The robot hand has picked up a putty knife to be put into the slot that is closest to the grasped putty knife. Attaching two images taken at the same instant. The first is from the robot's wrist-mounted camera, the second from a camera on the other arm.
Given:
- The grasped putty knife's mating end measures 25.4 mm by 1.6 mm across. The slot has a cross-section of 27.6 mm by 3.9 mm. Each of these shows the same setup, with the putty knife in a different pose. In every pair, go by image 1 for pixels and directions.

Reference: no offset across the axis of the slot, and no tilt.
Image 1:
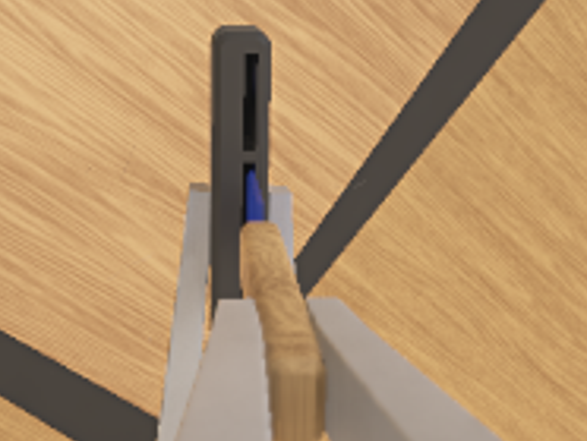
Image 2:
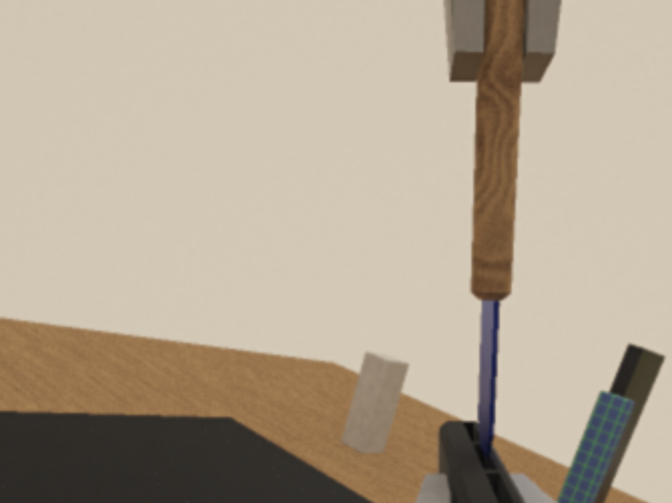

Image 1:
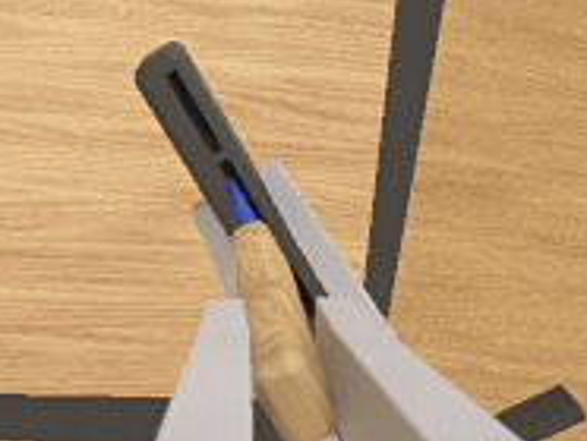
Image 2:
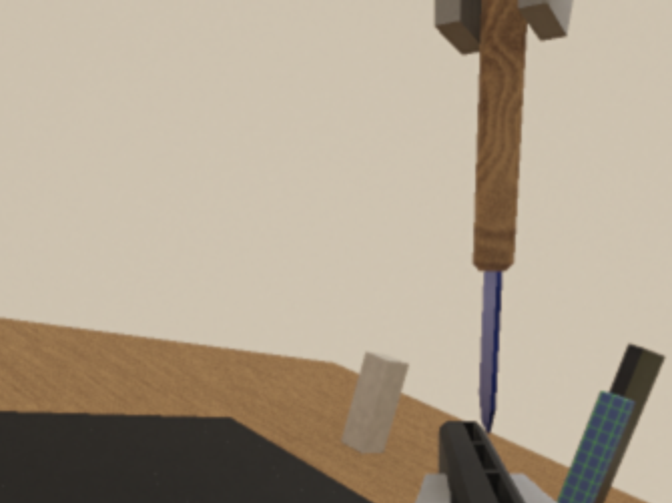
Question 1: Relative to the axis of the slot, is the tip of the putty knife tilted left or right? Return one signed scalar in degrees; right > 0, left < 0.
0
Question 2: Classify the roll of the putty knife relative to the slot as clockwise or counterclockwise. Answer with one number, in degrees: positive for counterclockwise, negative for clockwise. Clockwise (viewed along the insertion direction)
0
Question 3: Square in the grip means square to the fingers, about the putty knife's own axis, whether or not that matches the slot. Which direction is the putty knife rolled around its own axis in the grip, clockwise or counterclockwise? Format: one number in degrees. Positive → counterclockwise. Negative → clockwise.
31
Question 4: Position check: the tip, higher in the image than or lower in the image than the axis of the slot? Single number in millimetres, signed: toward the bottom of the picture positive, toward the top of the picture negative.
0.6
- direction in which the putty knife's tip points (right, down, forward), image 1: [0.02, -0.33, 0.94]
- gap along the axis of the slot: 8.9 mm

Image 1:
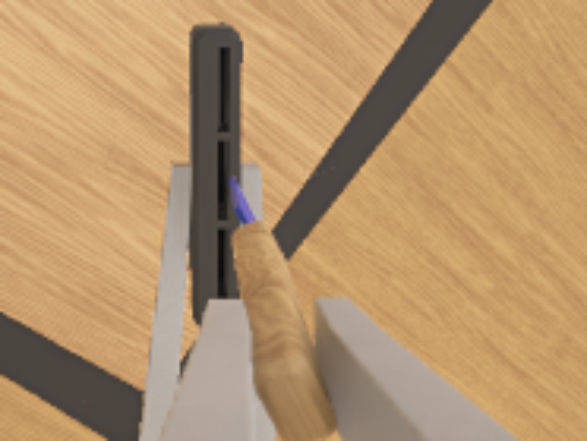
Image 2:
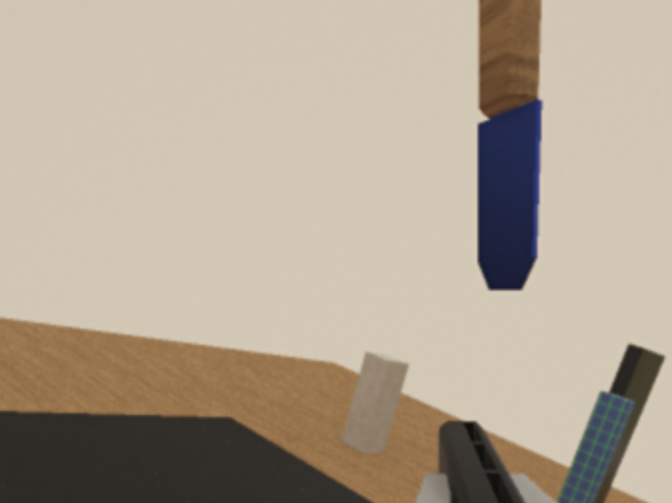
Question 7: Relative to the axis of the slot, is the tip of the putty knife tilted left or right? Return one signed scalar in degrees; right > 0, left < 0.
2
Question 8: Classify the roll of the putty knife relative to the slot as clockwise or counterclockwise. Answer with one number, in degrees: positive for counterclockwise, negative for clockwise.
27
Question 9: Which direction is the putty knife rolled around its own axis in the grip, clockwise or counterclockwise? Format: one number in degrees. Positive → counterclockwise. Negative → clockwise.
27
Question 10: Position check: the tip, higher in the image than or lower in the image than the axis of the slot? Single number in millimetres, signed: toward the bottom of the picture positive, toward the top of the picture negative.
-2.2
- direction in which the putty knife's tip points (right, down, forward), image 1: [0.02, -0.33, 0.94]
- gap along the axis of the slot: 47.5 mm

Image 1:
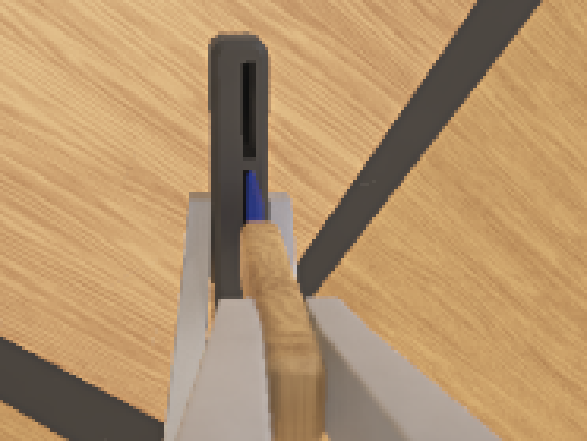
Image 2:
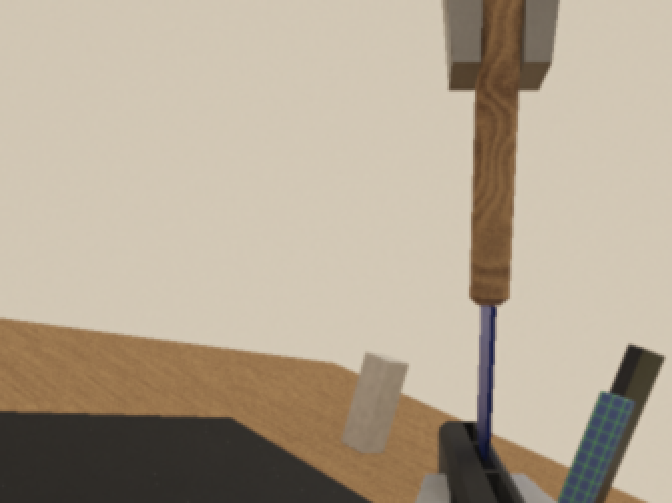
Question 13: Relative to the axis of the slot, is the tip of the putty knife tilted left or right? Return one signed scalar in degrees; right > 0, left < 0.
0
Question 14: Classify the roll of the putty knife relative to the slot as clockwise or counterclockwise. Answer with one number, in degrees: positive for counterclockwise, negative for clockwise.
-1
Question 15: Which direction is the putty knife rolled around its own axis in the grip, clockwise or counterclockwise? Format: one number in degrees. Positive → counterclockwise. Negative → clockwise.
0
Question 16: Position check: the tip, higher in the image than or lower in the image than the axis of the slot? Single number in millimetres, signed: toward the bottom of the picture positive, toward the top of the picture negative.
-2.1
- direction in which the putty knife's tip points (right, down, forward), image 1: [0.02, -0.33, 0.94]
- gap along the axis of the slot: 0.2 mm
